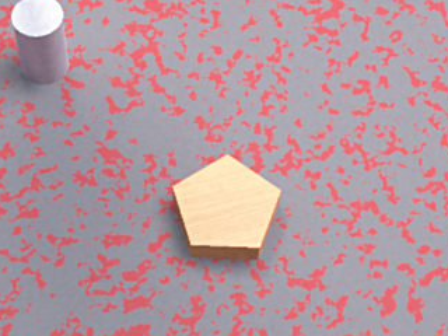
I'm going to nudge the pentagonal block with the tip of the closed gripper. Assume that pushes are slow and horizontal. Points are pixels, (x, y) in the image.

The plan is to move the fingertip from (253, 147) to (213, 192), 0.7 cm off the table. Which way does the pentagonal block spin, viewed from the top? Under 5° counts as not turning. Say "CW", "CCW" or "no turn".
CCW
